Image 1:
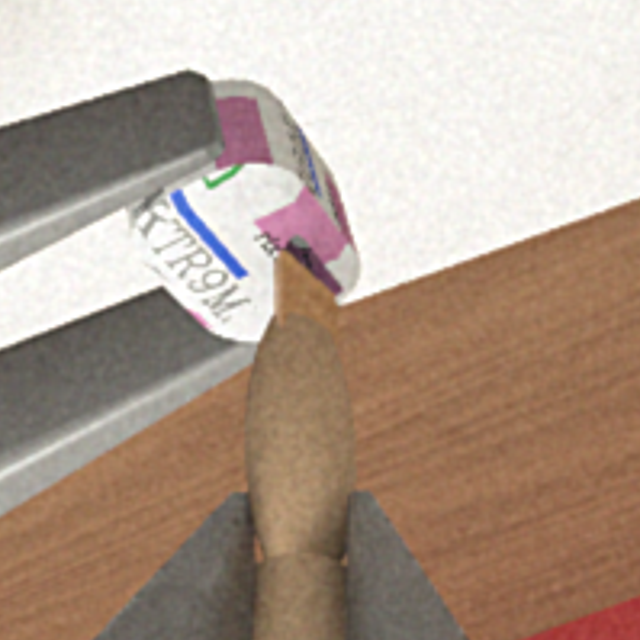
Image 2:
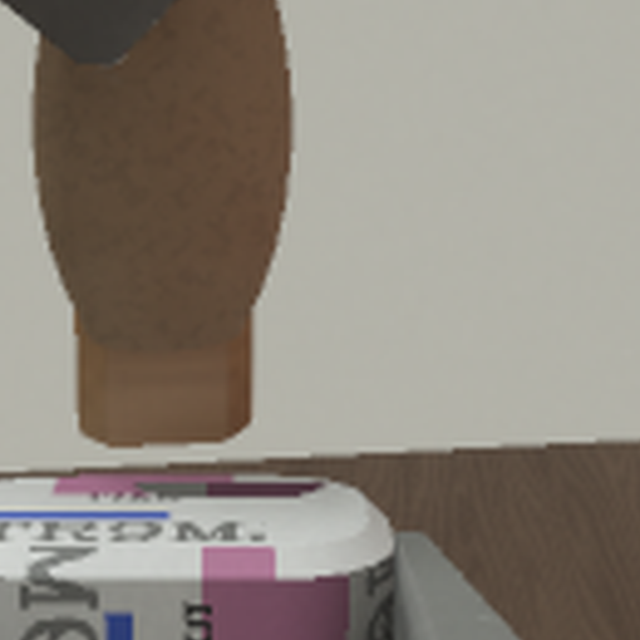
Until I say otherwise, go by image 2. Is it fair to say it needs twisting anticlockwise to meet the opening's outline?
No
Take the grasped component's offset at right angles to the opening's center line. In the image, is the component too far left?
Yes
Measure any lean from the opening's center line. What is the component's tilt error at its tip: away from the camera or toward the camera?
The tip is off by 13° away from the camera.
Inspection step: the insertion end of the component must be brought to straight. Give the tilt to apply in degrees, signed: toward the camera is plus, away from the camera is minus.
13°
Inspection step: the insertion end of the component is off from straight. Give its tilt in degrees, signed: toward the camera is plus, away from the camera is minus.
-13°
